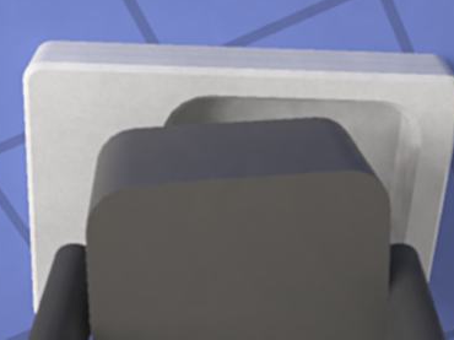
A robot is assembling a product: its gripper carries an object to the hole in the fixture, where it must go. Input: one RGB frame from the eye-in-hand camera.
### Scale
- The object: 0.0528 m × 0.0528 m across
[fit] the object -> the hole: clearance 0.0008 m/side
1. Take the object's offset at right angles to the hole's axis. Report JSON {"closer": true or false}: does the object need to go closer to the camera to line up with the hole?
{"closer": false}
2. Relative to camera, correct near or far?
Far
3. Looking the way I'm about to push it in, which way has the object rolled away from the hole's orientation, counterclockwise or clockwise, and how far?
Counterclockwise, 3°.
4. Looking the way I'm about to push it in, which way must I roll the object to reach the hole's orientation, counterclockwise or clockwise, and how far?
Clockwise, 3°.
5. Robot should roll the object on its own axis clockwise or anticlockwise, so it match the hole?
clockwise
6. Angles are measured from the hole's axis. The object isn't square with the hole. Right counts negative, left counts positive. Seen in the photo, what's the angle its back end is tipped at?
-5°
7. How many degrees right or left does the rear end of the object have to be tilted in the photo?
5° left.
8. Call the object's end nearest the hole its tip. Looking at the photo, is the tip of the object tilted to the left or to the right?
To the left.
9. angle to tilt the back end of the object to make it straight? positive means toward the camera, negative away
-7°
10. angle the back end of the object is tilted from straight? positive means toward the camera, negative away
+7°
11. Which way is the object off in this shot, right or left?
It's off to the left.
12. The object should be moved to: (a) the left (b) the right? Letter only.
b
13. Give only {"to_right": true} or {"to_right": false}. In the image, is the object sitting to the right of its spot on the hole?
{"to_right": false}
